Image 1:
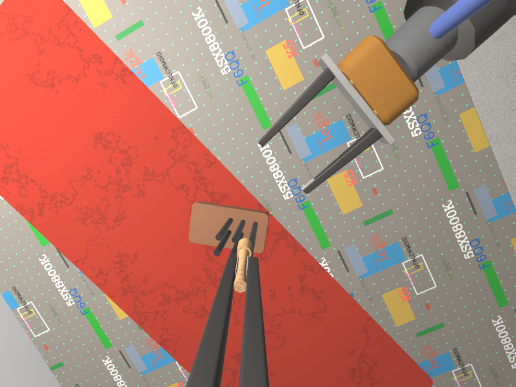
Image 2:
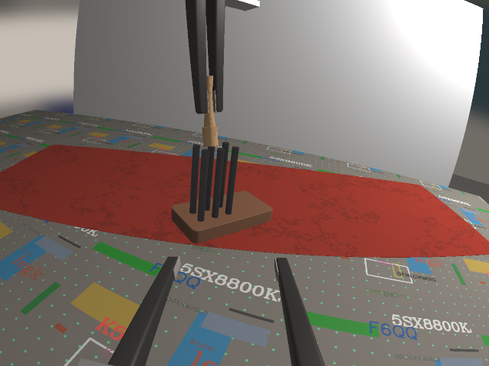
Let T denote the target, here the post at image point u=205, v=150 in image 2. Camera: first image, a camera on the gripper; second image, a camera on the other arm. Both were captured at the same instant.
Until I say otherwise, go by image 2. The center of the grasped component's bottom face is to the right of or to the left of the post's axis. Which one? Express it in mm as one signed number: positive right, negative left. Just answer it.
3.7
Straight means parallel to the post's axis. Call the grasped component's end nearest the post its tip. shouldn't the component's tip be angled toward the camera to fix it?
no
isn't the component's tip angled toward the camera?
yes
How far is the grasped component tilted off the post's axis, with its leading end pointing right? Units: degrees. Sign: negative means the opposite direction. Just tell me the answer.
8
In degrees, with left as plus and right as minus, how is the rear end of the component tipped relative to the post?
+8°
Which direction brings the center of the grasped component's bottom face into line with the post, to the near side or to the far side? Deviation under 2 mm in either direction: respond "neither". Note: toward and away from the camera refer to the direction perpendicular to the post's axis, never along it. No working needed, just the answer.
near side
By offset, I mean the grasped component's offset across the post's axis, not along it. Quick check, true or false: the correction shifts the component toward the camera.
True
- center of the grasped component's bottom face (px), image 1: x=244, y=244
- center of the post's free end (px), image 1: x=251, y=242
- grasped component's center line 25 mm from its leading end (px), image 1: x=243, y=261
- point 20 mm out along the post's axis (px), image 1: x=249, y=251
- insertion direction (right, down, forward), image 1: [0.04, -0.12, 0.99]
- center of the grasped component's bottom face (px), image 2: x=210, y=145
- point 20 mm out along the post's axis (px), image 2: x=207, y=123
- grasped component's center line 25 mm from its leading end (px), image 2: x=208, y=112
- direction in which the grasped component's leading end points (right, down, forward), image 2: [0.03, 0.95, 0.31]
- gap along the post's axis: 2.8 mm
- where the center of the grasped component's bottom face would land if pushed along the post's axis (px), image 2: x=210, y=149
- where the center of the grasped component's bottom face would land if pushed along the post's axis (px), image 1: x=245, y=242
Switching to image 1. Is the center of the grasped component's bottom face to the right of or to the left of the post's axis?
left
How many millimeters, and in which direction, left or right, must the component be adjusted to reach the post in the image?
4.9 mm, right
